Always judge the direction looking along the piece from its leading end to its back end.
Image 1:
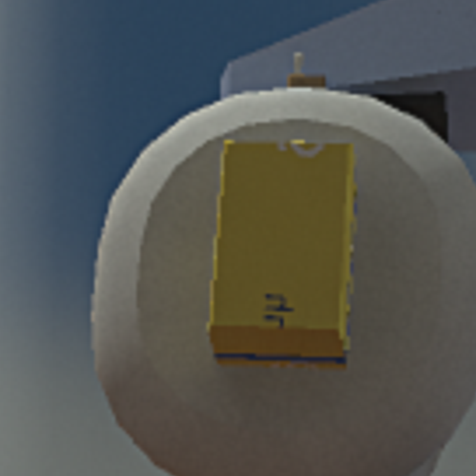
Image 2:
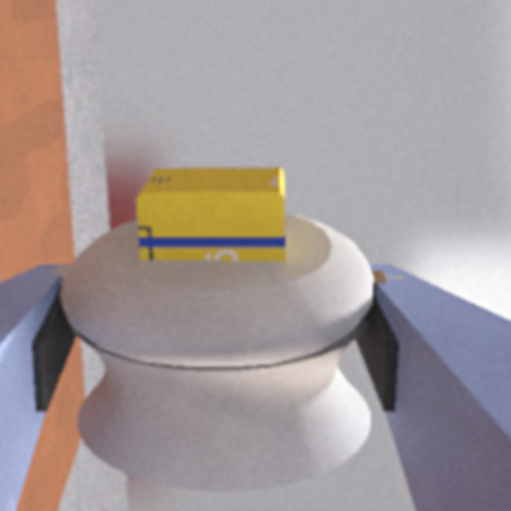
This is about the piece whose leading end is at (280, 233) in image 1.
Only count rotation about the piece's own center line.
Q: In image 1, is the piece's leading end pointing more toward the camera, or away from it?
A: toward
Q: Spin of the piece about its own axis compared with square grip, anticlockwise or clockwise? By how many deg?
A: 5° clockwise
